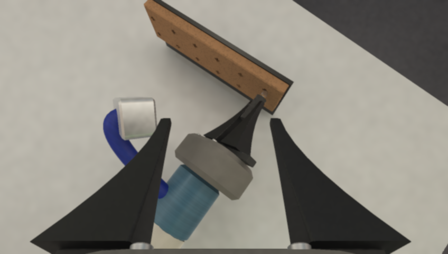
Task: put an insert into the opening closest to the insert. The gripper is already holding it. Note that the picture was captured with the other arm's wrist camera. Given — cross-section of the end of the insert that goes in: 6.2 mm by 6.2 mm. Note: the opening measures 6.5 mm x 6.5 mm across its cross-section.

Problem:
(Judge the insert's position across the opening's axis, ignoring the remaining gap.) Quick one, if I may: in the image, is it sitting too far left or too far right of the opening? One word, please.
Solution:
right
